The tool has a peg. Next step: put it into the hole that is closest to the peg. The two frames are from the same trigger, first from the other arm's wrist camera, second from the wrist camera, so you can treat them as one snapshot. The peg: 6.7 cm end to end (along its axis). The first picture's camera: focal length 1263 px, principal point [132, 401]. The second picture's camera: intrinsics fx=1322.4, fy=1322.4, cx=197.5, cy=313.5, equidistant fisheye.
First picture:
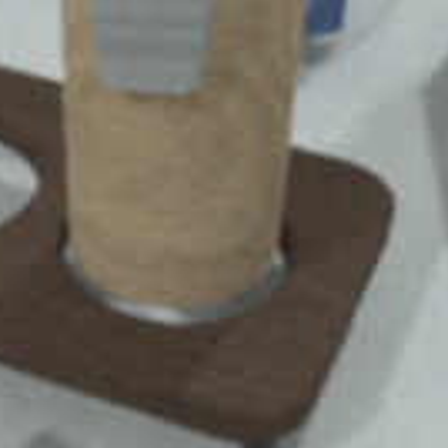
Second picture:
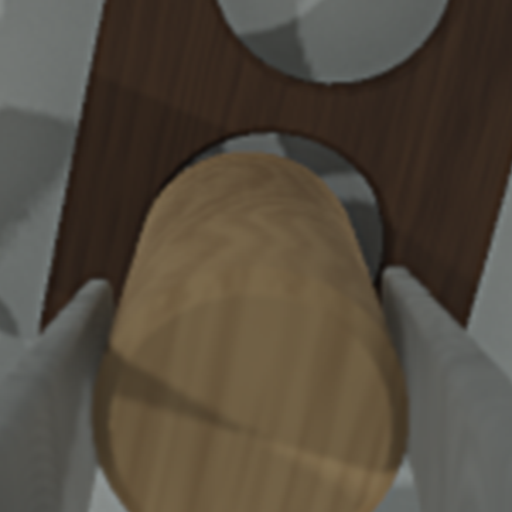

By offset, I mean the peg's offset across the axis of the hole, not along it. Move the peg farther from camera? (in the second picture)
Yes
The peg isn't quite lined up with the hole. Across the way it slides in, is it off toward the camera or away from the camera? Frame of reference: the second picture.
toward
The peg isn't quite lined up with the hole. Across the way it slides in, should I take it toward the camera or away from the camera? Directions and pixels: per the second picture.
away
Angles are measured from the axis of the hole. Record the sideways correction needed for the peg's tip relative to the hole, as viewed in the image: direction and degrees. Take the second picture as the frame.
Left, 2.0°
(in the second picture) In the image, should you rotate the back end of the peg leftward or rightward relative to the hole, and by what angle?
Rightward, 2.0°
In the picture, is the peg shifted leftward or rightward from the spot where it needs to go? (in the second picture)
It's shifted leftward.
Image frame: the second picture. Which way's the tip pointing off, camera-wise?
Away from the camera.
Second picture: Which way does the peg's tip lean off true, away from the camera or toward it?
Away
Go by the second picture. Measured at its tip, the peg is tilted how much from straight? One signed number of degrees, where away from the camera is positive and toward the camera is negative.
+2.2°
